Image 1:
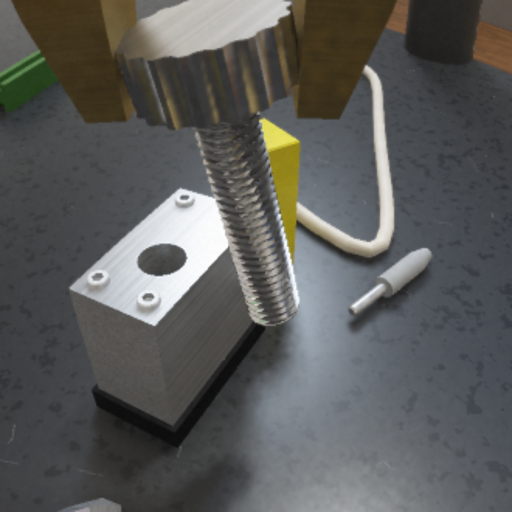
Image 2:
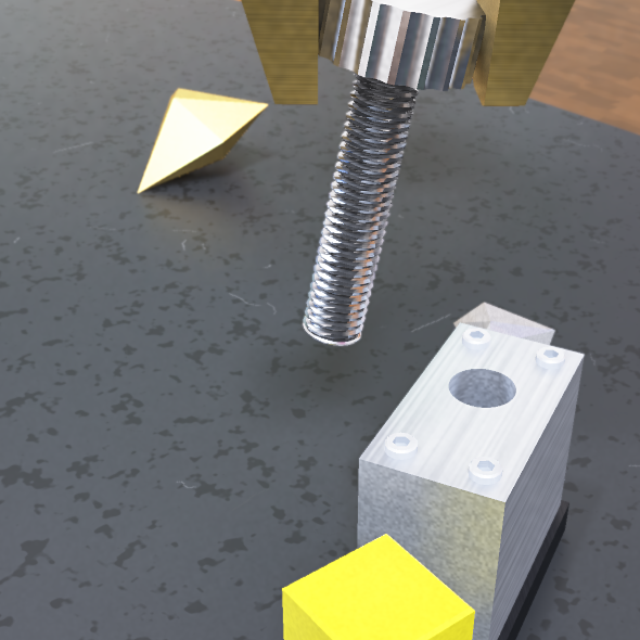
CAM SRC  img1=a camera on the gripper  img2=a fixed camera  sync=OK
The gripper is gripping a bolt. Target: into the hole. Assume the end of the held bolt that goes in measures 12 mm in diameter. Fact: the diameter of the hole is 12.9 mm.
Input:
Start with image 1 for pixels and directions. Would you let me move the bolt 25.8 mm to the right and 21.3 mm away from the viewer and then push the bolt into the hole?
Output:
Not yet. That move goes the wrong way. Tilt the bolt's tail end 11 deg to the right, pivoting on its tip. Shift the bolt 25.8 mm to the left and 21.3 mm away from the viewer. Then slide it straight in.
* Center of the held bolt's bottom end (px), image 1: (273, 307)
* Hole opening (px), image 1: (162, 259)
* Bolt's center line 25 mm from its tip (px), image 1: (252, 222)
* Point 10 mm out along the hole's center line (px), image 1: (157, 227)
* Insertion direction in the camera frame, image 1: [0.00, 0.69, 0.72]
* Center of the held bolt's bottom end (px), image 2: (331, 331)
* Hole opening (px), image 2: (482, 387)
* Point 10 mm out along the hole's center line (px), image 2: (486, 343)
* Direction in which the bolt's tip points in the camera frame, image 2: [-0.23, 0.83, 0.50]
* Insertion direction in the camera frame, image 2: [-0.05, 0.82, 0.57]
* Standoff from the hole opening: 1.2 mm
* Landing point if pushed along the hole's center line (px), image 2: (331, 337)
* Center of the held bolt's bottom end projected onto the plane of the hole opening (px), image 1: (273, 311)

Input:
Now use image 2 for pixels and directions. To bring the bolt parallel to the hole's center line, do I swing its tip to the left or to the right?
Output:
Right

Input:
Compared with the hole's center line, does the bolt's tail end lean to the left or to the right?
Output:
Right

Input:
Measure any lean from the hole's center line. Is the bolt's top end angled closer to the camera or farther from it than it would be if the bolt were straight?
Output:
It's angled farther from the camera.

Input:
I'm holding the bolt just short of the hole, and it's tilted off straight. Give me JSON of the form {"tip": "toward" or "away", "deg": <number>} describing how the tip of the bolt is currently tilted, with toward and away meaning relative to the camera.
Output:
{"tip": "toward", "deg": 4}
